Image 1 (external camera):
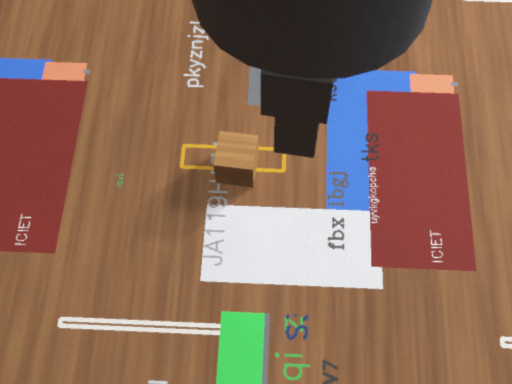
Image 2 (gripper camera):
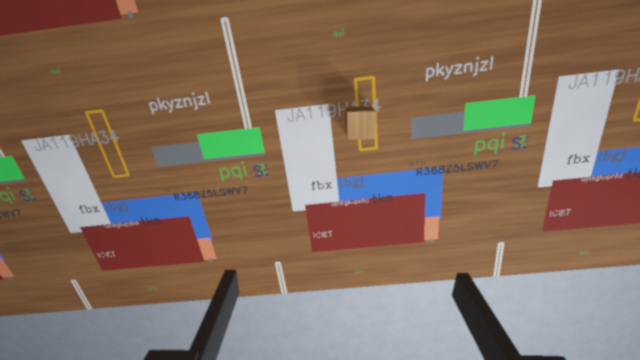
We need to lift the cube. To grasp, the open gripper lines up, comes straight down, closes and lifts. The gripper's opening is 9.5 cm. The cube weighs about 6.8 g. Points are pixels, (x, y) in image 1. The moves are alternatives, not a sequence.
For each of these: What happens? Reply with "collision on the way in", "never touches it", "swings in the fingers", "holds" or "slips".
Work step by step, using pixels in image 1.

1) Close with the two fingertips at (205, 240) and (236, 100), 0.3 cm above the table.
Way in: clear.
The fingers overlap it by 1.9 cm from their tips.
Width at the pads: 2.2 cm
Once gripped, the pads press on it head-on.
Weight: about 6.8 g
Center of mass: (236, 159), 0.9 cm horizontally from the middle of where it's gripped
The pads can hold that.
Answer: holds

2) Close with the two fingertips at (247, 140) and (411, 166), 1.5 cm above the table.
Way in: a finger hits the cube at (236, 142).
Answer: collision on the way in

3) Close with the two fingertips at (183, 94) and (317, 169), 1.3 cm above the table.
Way in: clear.
The fingers overlap it by 0.9 cm from their tips.
They meet a corner or a slope.
That's too steep for friction to hold.
Answer: slips
